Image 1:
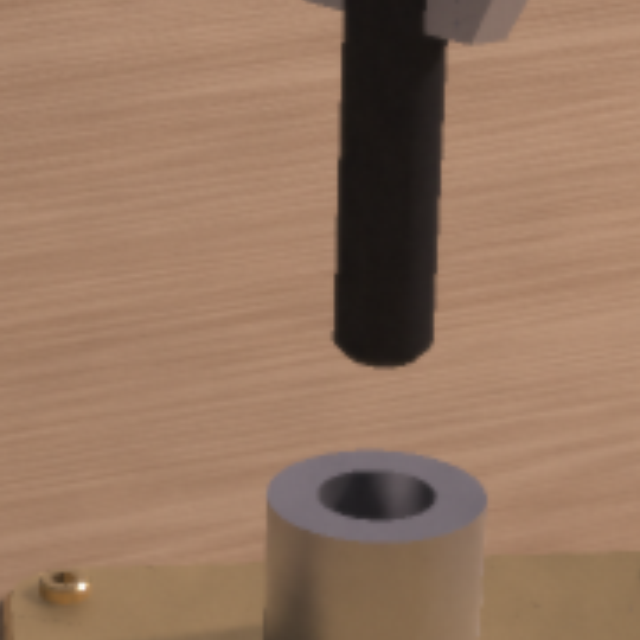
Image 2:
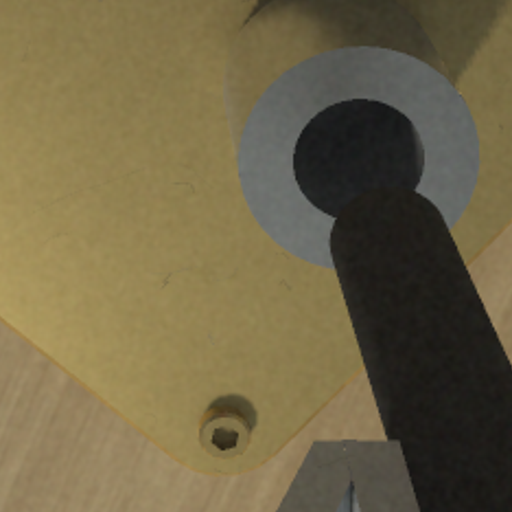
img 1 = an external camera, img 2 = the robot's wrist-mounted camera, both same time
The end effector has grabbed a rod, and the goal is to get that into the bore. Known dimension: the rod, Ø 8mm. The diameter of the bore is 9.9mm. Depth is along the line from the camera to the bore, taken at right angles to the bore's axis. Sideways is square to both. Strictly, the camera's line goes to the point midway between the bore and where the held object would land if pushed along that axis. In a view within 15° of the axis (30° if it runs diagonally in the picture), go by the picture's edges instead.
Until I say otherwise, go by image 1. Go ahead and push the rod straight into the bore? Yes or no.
Yes. It's lined up and straight, so push it straight in.
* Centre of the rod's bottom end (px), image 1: [382, 354]
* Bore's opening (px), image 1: [376, 495]
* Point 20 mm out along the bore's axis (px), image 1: [385, 266]
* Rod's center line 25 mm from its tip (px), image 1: [394, 51]
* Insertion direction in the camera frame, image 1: [0.01, 0.87, 0.49]
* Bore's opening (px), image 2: [358, 160]
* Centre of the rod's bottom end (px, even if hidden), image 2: [386, 234]
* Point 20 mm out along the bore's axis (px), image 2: [405, 285]
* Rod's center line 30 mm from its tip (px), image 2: [483, 490]
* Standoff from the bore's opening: 12 mm
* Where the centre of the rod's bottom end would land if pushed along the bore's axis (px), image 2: [358, 160]
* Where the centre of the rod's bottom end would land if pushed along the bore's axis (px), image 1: [376, 495]
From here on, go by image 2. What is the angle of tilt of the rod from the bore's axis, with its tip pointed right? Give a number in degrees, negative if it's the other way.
0
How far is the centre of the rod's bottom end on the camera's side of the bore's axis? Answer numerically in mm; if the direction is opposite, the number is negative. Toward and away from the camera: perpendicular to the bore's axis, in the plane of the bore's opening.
0
